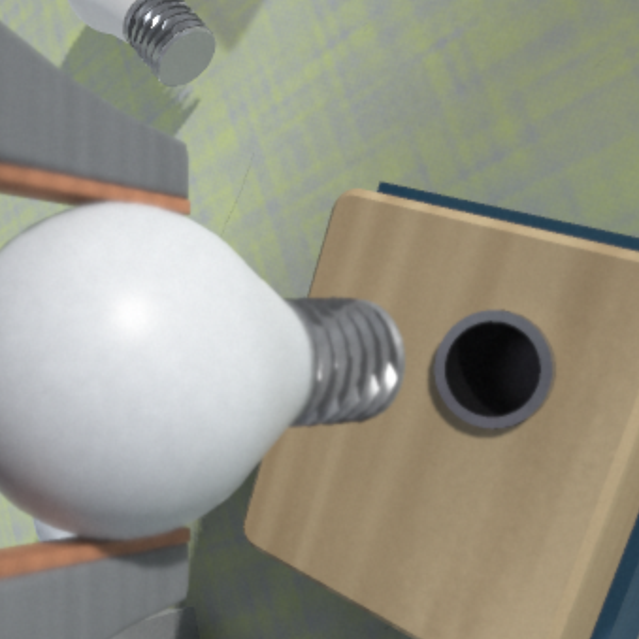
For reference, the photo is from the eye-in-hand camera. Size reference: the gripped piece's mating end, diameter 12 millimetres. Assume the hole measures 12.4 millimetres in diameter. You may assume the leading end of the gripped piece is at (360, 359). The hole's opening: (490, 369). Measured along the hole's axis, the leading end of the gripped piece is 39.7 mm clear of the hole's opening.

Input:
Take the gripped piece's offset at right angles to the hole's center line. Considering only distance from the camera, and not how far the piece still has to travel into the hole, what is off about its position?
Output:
It is too close to the camera
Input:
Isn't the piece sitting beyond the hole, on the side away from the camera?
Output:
No
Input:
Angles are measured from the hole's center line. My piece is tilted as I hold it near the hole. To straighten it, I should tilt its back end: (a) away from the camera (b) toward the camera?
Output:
b
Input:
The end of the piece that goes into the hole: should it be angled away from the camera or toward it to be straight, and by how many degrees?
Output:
Away from the camera, 14.2°
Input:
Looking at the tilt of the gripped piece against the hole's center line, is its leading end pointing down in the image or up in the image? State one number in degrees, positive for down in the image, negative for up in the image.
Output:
-2.4
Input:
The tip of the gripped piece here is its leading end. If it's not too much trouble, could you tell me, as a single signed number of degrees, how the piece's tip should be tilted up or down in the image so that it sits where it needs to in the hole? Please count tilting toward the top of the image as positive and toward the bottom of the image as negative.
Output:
-2.4°
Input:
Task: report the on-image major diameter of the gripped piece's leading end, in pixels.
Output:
120 px
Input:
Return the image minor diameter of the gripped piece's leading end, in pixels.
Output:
90 px
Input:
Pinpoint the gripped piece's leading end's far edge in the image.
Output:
(317, 358)
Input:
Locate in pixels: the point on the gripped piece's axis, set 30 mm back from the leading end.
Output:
(88, 372)
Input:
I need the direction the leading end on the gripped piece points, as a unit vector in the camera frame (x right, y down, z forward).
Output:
[0.85, -0.04, 0.53]
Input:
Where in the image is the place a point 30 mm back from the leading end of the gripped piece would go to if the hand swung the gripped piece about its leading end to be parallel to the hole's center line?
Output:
(150, 356)
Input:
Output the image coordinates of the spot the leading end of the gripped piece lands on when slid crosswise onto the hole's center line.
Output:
(326, 368)
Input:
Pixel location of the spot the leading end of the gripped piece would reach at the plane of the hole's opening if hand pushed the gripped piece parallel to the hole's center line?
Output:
(520, 362)
